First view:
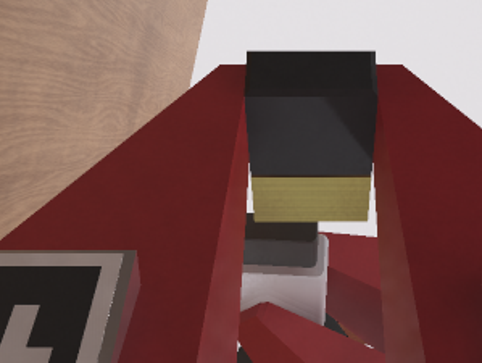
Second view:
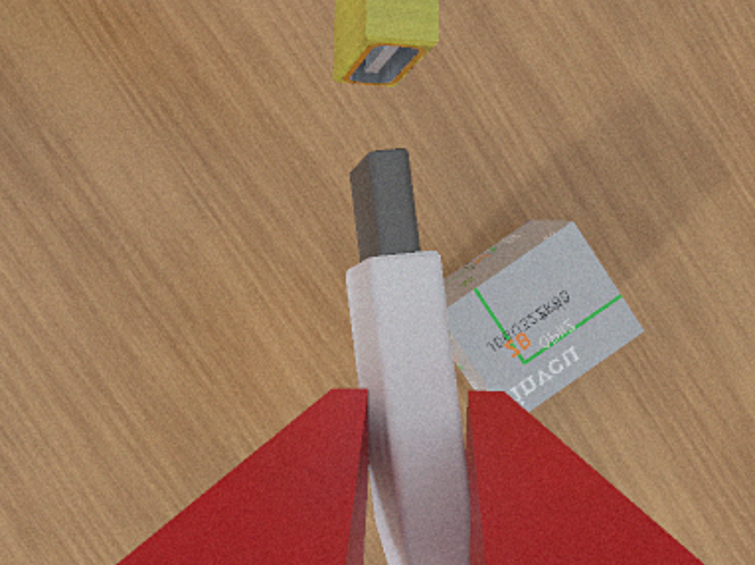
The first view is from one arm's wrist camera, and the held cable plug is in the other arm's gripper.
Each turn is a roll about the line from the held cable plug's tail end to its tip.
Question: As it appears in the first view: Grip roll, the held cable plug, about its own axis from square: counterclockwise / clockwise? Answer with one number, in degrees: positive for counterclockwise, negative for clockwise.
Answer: 12.7

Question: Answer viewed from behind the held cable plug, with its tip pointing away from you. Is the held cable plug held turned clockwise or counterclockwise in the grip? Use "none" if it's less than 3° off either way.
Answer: Clockwise

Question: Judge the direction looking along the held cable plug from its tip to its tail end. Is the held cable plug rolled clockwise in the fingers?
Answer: No

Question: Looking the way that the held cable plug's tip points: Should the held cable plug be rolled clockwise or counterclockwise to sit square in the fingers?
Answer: Counterclockwise
